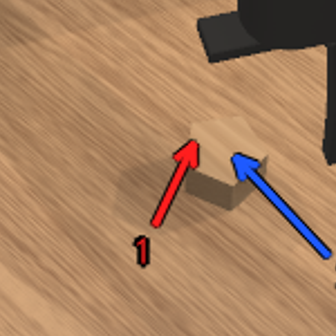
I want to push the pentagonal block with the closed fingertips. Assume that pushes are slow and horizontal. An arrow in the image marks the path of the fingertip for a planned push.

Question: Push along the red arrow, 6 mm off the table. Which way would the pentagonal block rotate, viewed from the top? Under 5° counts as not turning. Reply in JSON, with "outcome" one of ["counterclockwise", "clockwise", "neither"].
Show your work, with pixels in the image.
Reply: The push goes from (155, 223) to (193, 145).
In the image, it goes mostly up.
The center of mass is at (223, 161). Projected to the push's height, it's at (222, 167).
The push's line passes left of the center of mass.
Pushing up, left of the center of mass, turns it clockwise.
Answer: {"outcome": "clockwise"}
